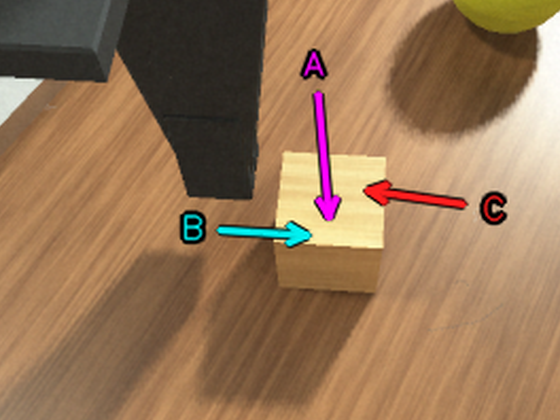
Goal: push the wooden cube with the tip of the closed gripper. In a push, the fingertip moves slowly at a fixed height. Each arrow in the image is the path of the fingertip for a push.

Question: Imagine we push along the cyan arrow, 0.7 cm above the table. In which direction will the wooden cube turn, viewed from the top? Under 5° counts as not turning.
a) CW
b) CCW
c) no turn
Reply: c
